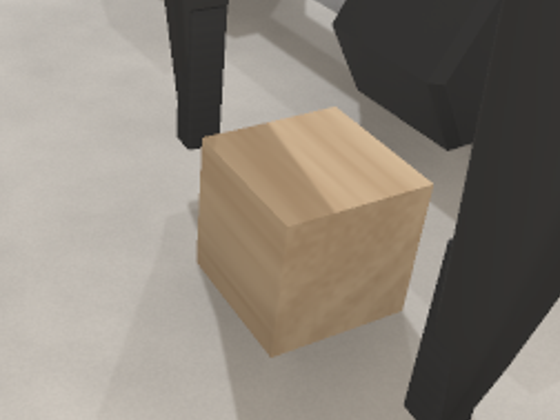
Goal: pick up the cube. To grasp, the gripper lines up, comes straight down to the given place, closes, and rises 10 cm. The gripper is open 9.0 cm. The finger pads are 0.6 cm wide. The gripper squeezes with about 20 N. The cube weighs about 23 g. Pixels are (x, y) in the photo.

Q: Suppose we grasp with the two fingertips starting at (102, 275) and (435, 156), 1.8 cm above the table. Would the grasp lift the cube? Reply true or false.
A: true
